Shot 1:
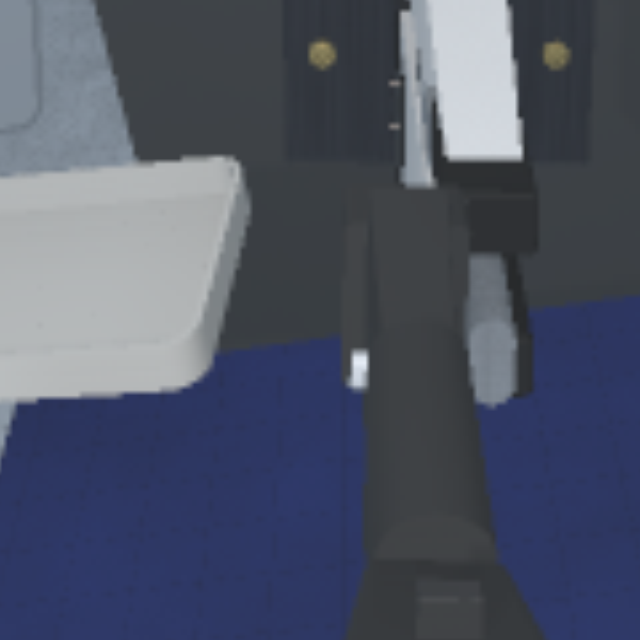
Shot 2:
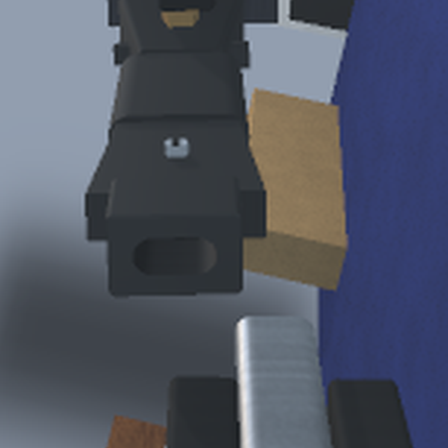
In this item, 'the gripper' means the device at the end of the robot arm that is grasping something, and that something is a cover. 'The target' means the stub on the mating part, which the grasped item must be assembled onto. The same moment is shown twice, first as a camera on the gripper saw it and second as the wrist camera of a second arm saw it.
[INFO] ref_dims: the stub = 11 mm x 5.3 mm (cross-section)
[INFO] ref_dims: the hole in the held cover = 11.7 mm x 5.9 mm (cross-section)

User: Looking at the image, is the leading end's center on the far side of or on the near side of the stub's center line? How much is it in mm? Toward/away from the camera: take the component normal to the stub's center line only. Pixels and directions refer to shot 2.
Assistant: 11 mm to the near side
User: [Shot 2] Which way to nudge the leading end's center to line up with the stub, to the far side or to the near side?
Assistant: far side
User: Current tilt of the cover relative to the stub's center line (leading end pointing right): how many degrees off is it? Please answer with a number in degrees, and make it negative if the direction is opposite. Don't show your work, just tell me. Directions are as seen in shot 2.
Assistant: +1
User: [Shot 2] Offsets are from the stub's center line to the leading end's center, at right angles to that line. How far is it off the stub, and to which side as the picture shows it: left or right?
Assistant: 14 mm to the left
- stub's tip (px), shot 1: [492, 362]
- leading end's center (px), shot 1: [401, 261]
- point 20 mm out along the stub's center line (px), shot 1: [508, 478]
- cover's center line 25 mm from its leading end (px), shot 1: [411, 394]
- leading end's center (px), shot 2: [174, 256]
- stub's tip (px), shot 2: [275, 332]
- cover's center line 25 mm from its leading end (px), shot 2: [178, 161]
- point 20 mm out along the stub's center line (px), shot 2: [266, 241]
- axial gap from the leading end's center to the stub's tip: 2 mm
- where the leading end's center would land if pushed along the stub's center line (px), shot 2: [174, 266]
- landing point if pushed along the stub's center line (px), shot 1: [400, 251]
